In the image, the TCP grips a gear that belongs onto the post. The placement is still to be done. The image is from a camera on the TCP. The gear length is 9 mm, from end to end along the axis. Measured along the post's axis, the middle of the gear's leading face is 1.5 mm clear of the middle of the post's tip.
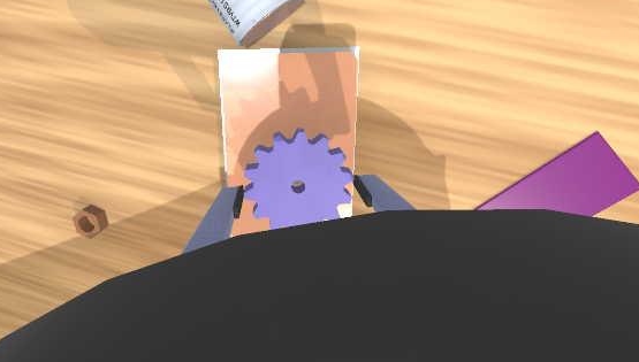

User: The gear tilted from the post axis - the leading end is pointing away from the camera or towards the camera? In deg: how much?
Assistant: 0°
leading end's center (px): (297,179)
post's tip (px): (295,179)
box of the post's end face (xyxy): [289, 173, 301, 184]
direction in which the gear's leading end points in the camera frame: [0.02, -0.30, 0.95]
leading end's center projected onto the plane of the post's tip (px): (296,178)
